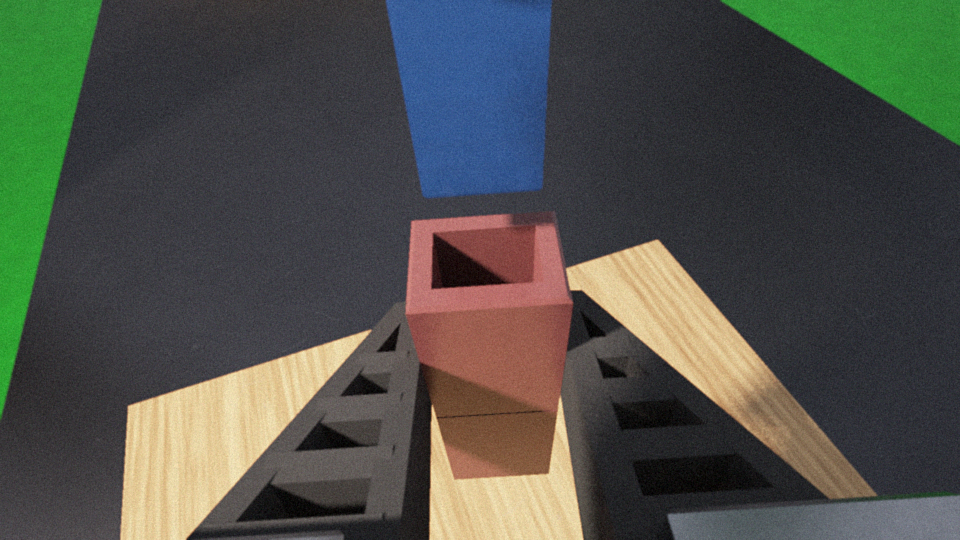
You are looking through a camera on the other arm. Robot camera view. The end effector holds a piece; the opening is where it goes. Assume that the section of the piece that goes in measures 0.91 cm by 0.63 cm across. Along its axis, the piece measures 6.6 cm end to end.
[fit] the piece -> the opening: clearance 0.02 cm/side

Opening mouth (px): (485, 255)
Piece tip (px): (481, 169)
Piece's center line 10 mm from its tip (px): (472, 49)
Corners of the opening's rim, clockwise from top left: (432, 232), (535, 225), (544, 281), (431, 289)
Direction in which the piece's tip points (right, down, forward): [0.06, 0.64, 0.76]
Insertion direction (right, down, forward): [0.06, 0.64, 0.76]
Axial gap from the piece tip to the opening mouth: 7 mm
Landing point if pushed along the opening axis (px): (485, 233)
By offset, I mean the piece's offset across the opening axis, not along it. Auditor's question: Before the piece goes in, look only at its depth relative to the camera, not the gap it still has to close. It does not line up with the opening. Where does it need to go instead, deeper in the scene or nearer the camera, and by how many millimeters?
Nearer the camera, 3 mm
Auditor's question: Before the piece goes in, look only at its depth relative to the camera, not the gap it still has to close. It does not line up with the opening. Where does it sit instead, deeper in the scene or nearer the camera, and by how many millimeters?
Deeper in the scene, 3 mm
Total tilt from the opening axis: 0°
